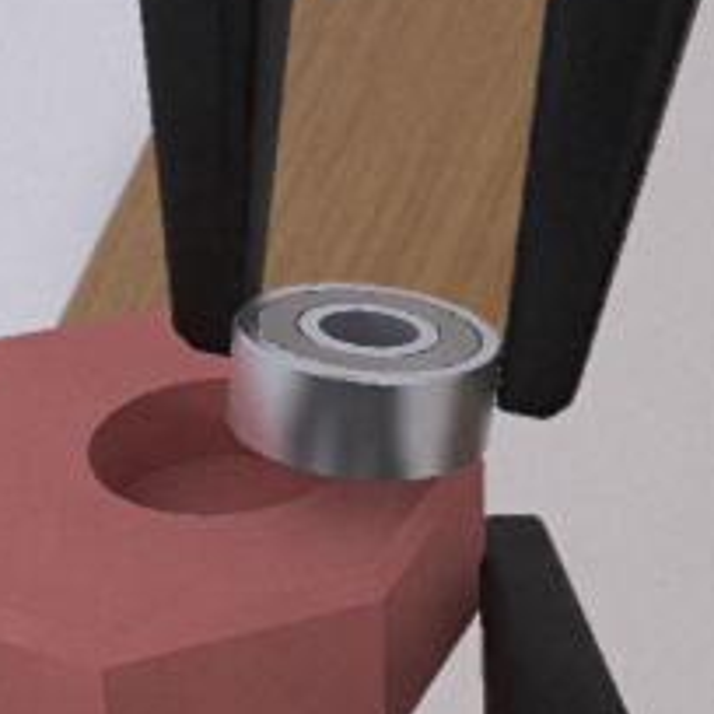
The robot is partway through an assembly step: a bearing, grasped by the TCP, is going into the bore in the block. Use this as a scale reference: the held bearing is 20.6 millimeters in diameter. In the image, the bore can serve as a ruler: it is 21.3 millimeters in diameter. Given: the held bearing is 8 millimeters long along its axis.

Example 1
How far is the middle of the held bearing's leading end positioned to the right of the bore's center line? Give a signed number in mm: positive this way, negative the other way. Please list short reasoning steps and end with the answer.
Leading end at [358, 422], bore at [221, 441]
Gap along the axis ≈ 3.6 mm
Pushed straight in, it lands at [359, 461]
Its miss has a component of 137.0 px to the right
Scale that way ≈ 12.6 px/mm
Offset = 137.0 / 12.6 = 10.9 mm
Answer: 10.9

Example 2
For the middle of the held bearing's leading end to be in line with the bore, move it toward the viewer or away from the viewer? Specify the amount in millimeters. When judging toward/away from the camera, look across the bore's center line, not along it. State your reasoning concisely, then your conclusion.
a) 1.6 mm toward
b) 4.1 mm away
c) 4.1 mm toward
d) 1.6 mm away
Leading end at [358, 422], bore at [221, 441]
Gap along the axis ≈ 3.6 mm
Pushed straight in, it lands at [359, 461]
Its miss has a component of 27.1 px toward the viewer
Scale that way ≈ 6.59 px/mm
Offset = 27.1 / 6.59 = 4.1 mm
Answer: b

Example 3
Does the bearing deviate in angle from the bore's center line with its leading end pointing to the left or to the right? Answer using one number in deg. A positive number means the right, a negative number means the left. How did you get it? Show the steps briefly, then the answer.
Leading end at [358, 422]
10 mm back along its center line: [371, 302]
If it were straight, that would be at [355, 308]
The difference has a component of 16.7 px to the right
At about 13.23 px/mm, that's 16.7 / 13.23 = 1.3 mm
Its back end leans asin(1.3 / 10) = 7° that way, so its leading end points to the left
Answer: -7

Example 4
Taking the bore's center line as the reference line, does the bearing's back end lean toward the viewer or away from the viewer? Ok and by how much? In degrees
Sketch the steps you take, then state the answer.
If it were straight, the bearing would be seen about 59° from end-on
It's seen about 66° from end-on
Its back end leans 66 - 59 = 7° away from the viewer, so its leading end points toward the viewer
Answer: away, 7°
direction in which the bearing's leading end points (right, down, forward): [-0.11, 0.93, 0.36]
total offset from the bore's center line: 11.6 mm
